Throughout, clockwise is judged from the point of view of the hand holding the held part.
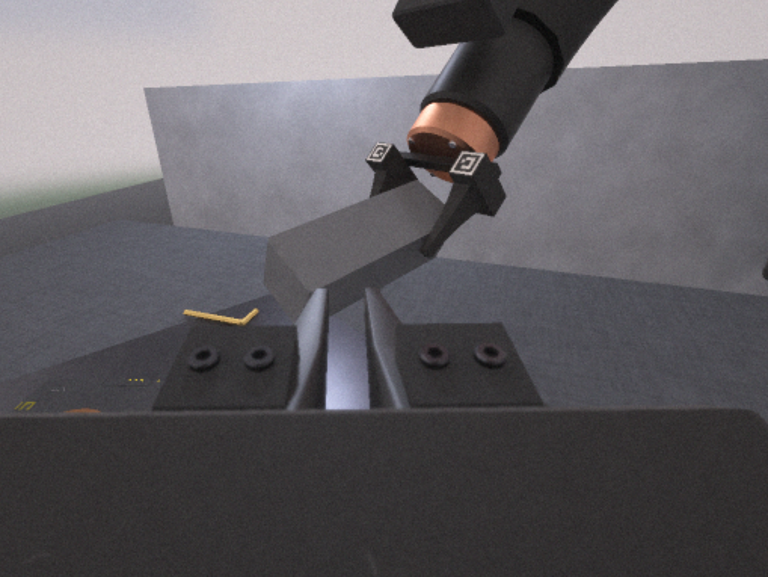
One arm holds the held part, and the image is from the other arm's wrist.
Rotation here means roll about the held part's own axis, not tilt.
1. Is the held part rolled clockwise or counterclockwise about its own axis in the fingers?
Counterclockwise
